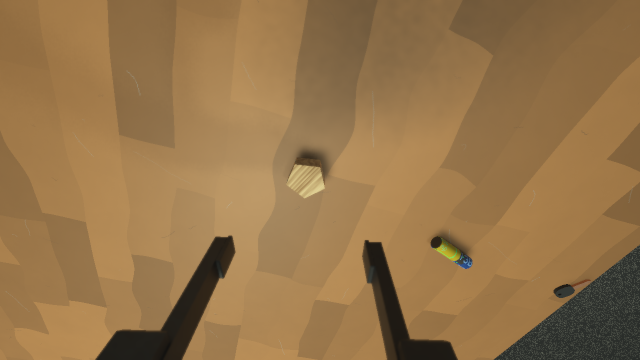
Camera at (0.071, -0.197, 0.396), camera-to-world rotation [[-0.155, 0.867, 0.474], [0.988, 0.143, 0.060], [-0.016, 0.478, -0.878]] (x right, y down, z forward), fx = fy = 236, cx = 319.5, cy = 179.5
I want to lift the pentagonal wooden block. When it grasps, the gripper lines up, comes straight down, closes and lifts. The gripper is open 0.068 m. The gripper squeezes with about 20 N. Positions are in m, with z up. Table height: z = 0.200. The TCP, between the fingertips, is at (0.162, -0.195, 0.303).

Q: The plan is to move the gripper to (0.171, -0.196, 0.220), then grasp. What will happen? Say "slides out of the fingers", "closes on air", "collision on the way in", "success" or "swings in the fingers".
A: closes on air

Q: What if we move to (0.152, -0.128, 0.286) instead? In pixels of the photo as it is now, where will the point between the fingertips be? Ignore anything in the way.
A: (417, 225)

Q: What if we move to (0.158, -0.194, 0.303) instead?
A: (301, 240)

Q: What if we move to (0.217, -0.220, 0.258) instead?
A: (266, 250)

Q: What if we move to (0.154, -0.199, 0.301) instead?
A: (293, 229)
